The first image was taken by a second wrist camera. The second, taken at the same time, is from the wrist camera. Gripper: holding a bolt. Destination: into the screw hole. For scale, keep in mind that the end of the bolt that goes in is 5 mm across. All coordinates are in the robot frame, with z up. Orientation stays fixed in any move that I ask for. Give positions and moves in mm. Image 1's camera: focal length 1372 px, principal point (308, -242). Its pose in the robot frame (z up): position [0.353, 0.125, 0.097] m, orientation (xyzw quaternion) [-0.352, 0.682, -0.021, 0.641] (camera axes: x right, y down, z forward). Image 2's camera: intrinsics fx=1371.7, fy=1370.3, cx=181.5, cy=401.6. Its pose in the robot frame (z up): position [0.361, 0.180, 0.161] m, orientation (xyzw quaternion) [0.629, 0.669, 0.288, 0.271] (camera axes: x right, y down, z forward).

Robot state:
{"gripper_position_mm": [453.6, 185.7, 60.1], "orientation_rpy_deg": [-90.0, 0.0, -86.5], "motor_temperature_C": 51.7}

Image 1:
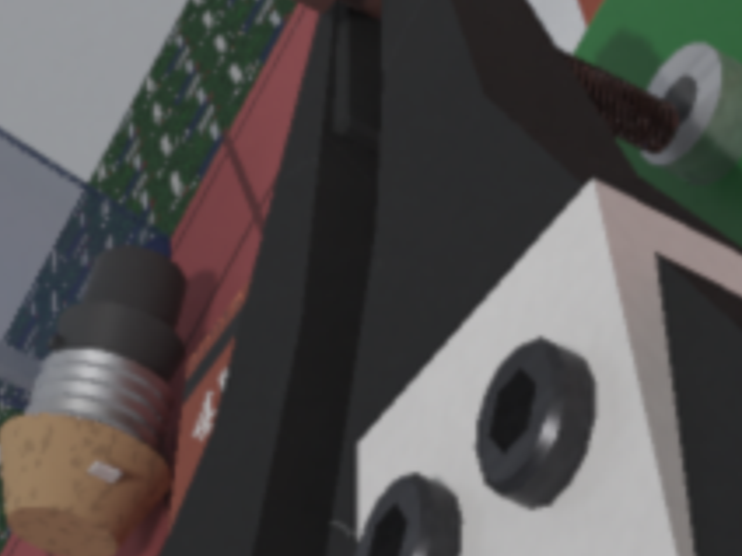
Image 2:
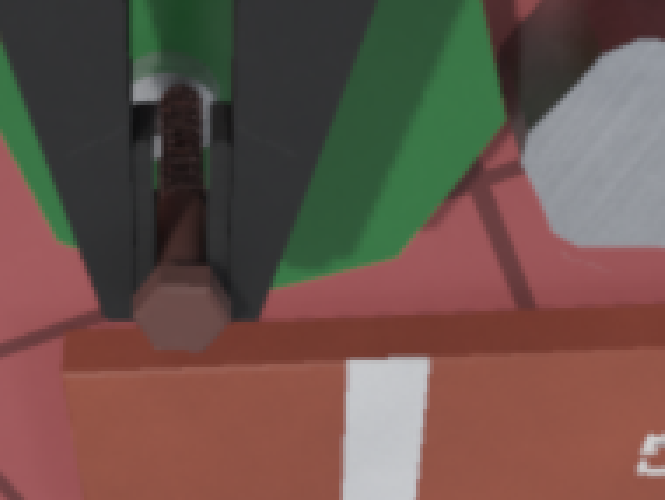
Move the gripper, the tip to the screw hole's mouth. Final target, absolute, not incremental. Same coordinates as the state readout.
[456.7, 184.3, 58.8]
